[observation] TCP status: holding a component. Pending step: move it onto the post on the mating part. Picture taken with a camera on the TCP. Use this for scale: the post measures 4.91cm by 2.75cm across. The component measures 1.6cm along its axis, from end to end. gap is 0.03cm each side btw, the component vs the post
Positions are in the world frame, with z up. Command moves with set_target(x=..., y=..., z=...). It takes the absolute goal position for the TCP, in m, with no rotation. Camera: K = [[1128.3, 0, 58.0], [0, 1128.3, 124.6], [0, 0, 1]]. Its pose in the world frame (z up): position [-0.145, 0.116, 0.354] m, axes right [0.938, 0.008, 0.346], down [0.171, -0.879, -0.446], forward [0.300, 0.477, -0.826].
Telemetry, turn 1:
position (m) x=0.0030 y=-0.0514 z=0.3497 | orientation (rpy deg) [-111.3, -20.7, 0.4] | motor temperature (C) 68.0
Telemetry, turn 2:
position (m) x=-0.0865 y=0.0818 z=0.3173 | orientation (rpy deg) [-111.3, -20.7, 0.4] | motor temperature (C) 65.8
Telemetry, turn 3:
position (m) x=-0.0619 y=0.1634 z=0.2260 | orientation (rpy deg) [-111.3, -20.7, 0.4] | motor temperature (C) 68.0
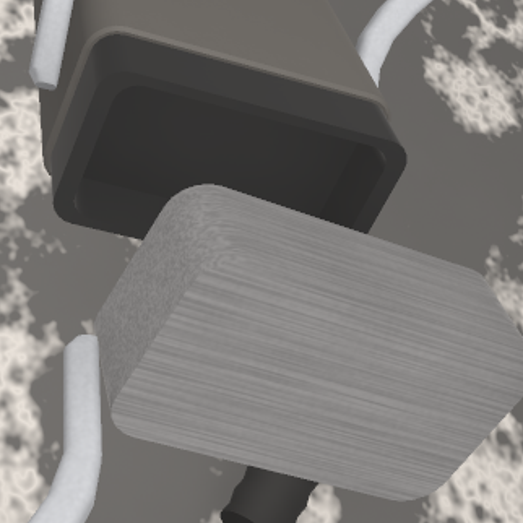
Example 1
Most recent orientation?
[-111.3, -20.7, 0.4]
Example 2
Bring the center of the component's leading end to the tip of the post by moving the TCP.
set_target(x=-0.0685, y=0.1836, z=0.2221)
